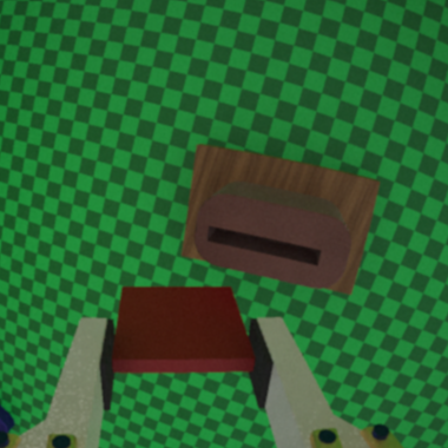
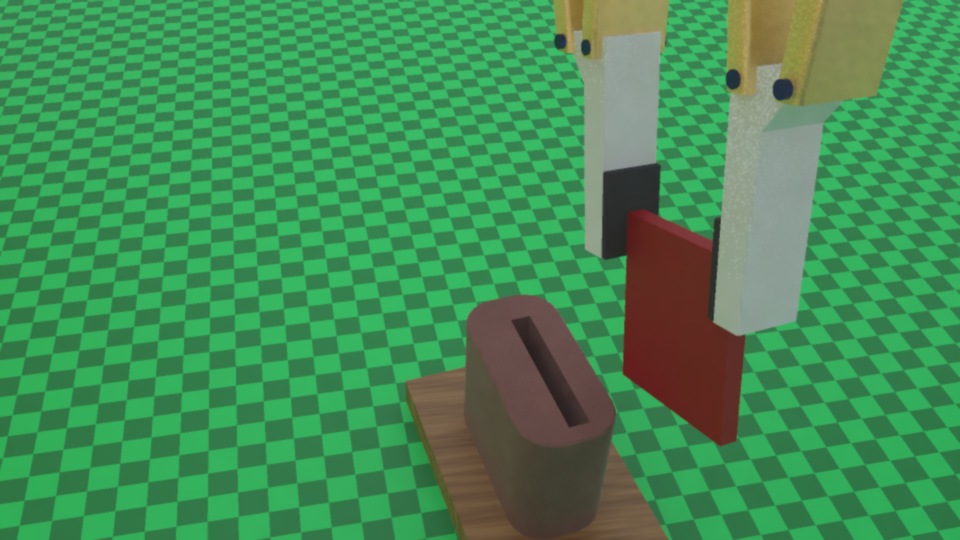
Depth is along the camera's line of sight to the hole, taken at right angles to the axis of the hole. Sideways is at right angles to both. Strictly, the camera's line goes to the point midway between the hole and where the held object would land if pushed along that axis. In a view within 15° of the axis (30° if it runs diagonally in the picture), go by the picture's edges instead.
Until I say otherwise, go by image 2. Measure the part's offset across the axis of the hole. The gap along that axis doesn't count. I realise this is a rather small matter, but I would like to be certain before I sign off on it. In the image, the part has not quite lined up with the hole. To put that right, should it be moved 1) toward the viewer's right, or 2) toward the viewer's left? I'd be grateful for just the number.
2
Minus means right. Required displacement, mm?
39.8 mm
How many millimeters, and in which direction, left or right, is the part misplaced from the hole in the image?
39.8 mm, right
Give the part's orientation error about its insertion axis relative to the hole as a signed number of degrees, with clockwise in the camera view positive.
-6°
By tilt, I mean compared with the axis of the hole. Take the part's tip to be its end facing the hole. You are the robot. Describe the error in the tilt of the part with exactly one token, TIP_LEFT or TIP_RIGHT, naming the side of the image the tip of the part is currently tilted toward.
TIP_RIGHT
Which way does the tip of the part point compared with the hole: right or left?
Right
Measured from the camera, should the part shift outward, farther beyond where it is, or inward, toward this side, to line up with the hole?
Outward
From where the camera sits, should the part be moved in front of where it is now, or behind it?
behind
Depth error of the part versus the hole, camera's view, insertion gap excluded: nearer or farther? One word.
nearer
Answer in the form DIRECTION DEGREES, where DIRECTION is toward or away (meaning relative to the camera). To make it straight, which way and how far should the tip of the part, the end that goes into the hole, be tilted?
away 18
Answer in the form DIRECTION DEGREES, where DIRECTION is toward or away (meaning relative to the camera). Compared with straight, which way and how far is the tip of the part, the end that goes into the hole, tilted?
toward 18
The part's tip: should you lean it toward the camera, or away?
away
